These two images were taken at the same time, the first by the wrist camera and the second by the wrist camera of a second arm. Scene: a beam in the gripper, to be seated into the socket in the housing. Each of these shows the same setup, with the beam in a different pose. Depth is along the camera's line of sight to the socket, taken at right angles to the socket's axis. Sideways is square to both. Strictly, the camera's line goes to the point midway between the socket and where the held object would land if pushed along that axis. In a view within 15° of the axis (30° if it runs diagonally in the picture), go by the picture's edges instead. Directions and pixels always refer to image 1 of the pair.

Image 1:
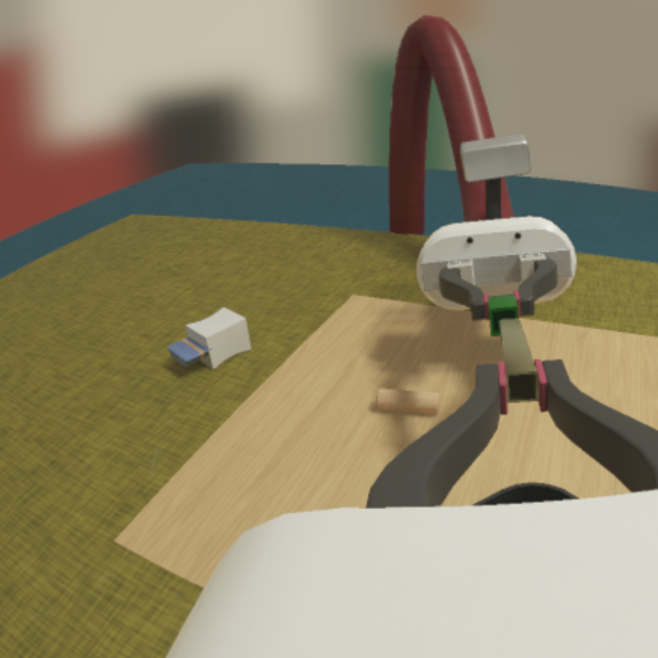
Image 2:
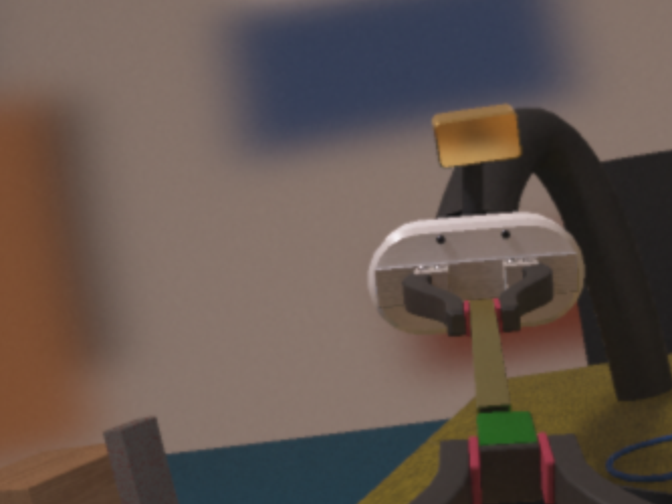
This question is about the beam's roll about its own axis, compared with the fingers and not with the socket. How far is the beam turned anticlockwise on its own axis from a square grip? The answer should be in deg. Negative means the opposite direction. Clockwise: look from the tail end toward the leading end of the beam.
0

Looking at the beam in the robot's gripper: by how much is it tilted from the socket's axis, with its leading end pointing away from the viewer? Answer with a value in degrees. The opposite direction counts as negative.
7

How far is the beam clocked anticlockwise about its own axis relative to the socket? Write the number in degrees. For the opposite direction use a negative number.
-2
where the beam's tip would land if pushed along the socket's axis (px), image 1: (508, 321)

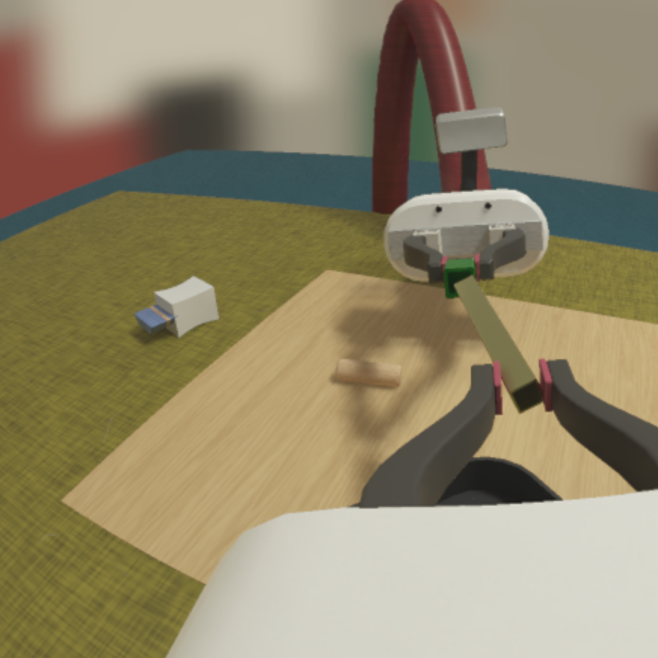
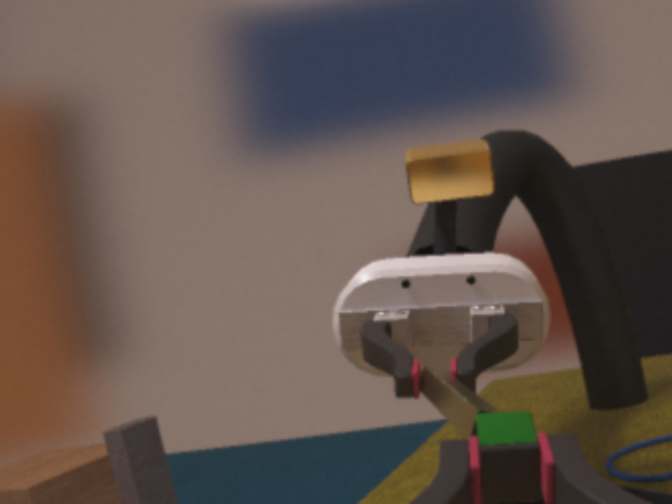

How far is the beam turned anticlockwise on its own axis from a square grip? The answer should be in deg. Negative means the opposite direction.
20

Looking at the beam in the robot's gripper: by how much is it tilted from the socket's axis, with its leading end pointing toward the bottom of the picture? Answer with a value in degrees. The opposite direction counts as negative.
-7

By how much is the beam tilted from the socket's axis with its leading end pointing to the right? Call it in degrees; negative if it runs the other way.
-13

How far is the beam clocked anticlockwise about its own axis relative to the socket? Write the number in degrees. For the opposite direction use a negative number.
21
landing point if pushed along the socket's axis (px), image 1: (467, 284)

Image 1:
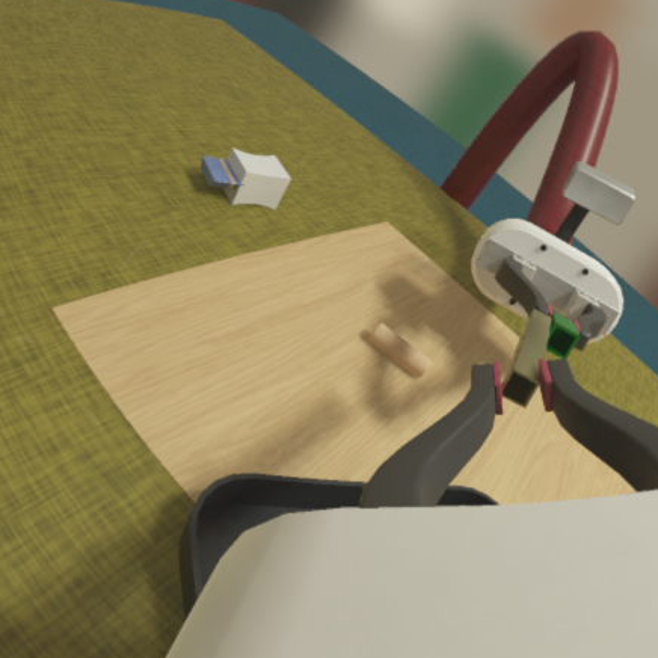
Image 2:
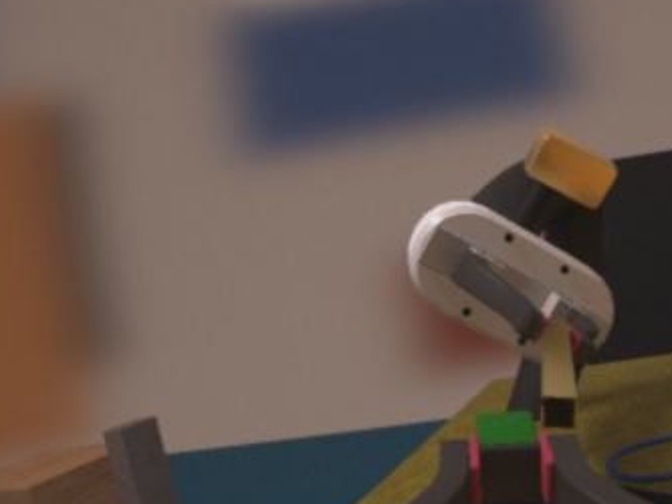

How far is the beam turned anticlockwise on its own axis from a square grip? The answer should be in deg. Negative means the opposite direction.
-30

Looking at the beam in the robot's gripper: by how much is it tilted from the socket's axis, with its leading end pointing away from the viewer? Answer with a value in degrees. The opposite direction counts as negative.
4

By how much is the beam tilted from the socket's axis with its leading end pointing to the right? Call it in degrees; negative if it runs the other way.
5

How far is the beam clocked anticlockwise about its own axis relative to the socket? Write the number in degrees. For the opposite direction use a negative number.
3
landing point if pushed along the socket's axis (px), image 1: (537, 319)

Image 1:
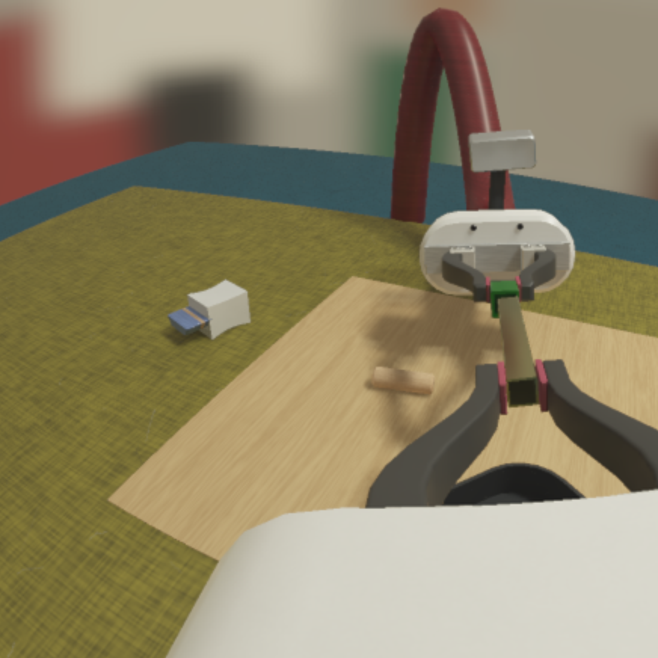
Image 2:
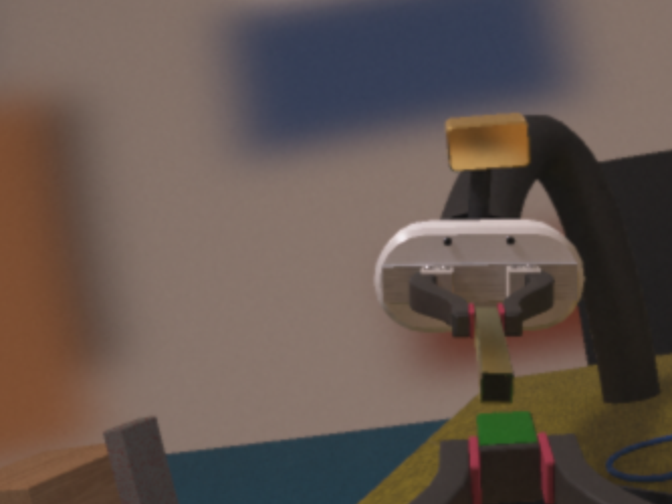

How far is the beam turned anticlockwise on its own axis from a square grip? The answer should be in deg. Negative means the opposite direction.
3

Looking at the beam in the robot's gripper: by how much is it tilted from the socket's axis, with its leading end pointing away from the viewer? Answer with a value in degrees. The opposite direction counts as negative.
0

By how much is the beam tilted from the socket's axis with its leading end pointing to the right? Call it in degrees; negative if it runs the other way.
0

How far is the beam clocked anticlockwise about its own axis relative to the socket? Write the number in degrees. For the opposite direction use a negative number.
5
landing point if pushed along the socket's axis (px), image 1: (506, 293)

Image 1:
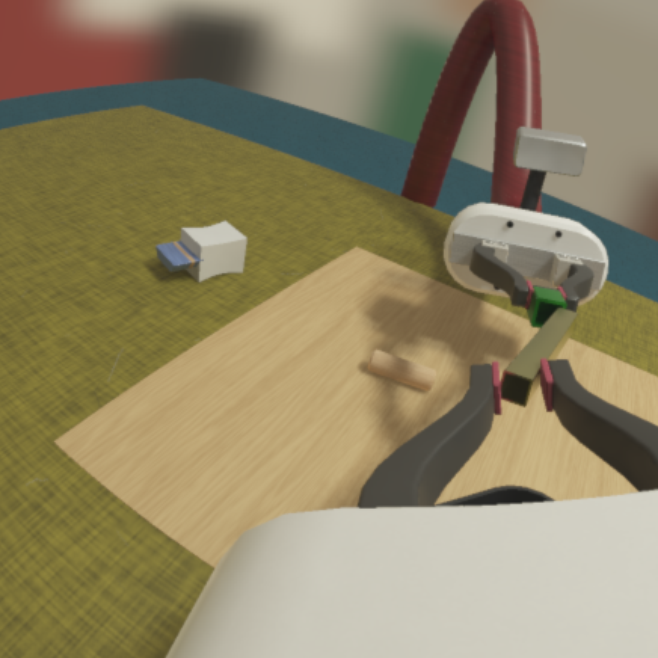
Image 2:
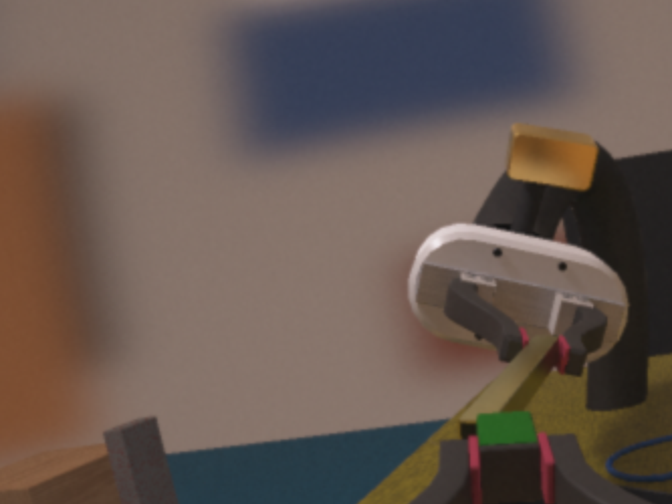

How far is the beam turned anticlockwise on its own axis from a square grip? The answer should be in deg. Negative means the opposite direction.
-17

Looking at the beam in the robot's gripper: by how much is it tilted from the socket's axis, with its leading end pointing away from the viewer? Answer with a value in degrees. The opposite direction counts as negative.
12

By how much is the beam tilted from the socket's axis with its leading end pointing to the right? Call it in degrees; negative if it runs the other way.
15

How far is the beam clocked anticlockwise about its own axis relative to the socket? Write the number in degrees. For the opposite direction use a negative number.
-1
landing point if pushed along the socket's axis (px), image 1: (564, 318)

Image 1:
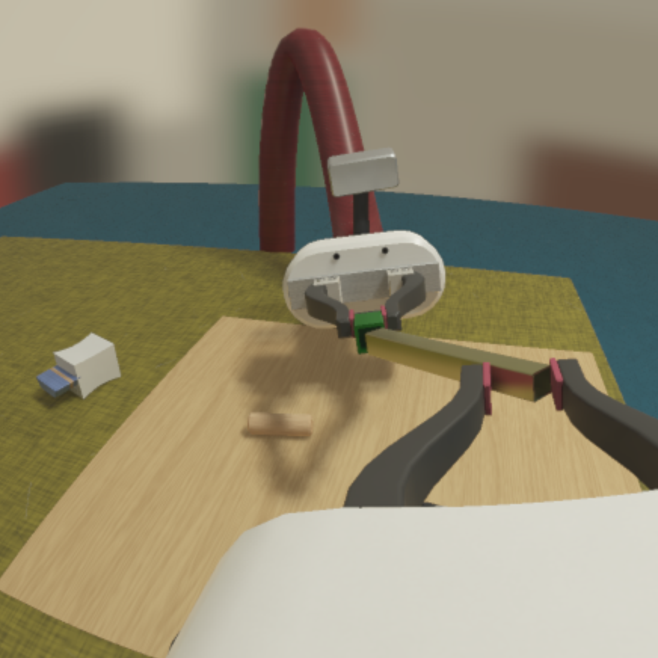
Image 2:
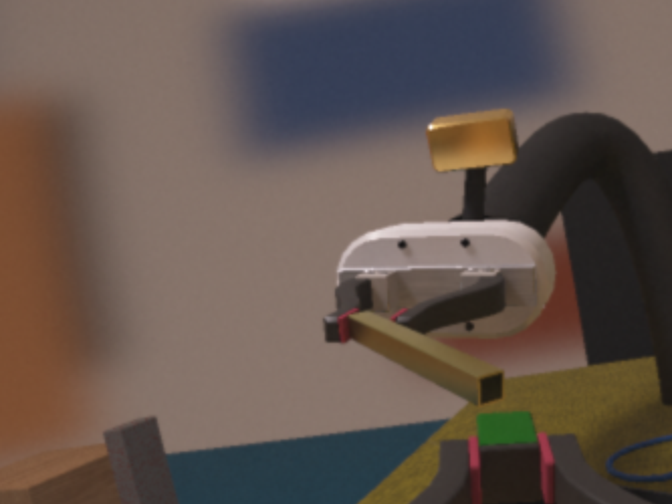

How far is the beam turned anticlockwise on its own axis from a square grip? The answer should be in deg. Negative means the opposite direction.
2

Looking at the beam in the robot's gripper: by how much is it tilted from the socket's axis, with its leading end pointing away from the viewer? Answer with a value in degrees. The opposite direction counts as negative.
3

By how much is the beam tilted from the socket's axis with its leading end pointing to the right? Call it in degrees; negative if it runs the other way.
-33

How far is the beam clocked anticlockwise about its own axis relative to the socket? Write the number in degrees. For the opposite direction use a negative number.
0
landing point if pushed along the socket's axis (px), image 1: (373, 326)
